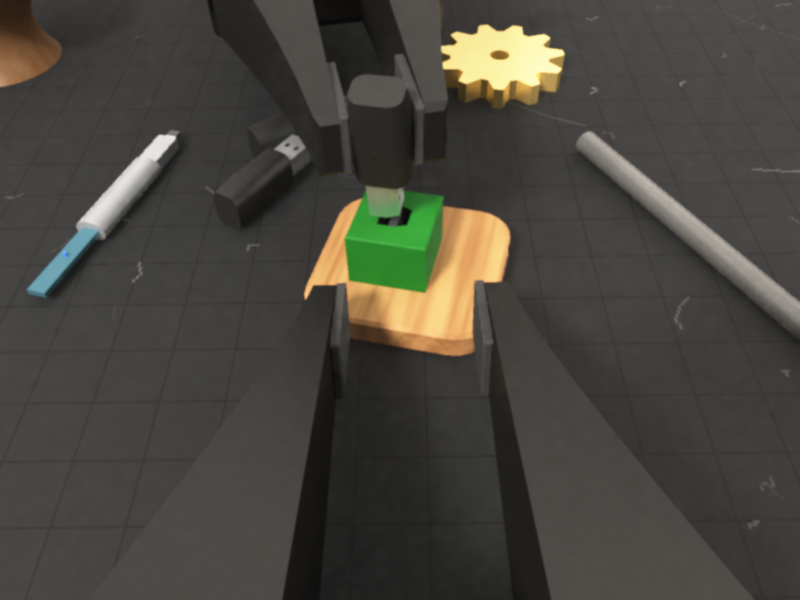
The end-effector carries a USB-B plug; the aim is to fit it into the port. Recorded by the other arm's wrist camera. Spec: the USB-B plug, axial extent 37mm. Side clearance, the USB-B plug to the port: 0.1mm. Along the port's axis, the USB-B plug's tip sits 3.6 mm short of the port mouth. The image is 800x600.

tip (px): (387, 205)
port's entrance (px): (395, 215)
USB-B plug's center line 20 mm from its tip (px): (382, 148)
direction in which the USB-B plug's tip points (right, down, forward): [0.04, 0.54, 0.84]
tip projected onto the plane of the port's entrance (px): (387, 216)
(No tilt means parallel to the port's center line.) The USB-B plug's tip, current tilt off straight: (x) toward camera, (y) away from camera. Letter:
y
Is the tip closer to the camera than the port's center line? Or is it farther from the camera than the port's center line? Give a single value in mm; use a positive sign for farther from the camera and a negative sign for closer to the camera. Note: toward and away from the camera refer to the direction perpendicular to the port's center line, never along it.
0
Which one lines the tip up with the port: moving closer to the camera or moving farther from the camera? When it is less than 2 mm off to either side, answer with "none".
none
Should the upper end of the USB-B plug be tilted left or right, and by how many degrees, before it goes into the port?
Right, 2 degrees
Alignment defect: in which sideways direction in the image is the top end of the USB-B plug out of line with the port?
Left
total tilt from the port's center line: 11 deg
